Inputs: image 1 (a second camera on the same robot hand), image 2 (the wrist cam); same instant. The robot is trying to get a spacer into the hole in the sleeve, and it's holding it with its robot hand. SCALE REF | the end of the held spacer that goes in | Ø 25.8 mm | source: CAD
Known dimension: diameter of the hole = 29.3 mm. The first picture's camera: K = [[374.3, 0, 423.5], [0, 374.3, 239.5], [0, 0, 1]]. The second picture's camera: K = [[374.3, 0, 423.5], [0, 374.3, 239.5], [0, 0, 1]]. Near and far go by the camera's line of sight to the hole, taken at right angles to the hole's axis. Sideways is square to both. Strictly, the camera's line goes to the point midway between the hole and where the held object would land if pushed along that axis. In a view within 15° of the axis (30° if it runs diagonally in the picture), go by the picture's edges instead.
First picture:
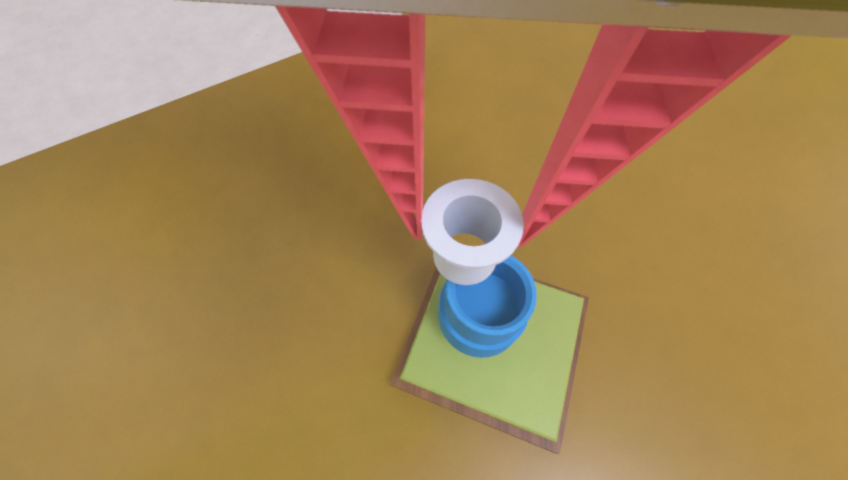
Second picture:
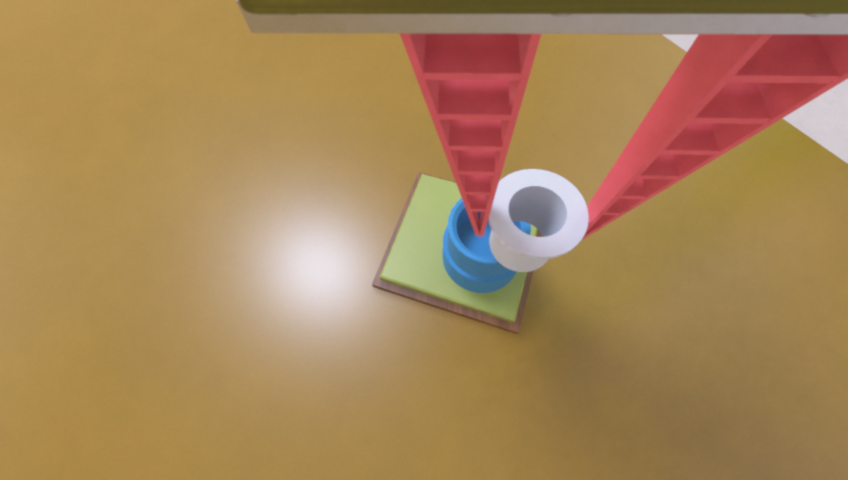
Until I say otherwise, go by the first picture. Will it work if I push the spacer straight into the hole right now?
Not yet. Shift the spacer 14.7 mm to the right and 7.6 mm toward the viewer. Then push it straight in.
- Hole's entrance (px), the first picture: [491, 289]
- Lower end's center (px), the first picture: [464, 255]
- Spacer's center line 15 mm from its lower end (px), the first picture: [468, 238]
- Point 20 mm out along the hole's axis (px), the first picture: [500, 270]
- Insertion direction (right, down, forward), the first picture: [0.00, 0.46, 0.89]
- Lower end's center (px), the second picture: [520, 242]
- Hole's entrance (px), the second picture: [489, 224]
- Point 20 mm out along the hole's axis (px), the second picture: [495, 202]
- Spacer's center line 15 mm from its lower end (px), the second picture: [528, 227]
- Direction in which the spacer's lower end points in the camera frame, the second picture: [0.02, 0.41, 0.91]
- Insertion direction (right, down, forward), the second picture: [0.03, 0.41, 0.91]
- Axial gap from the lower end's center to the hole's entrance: 6.7 mm
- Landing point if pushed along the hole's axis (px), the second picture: [517, 249]
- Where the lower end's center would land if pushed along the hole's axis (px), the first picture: [463, 261]
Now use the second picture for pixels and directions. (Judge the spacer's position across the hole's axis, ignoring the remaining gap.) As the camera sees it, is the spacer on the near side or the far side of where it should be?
the near side
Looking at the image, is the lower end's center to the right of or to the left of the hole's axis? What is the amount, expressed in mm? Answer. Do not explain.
15.1 mm right
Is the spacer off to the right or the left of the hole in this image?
The right
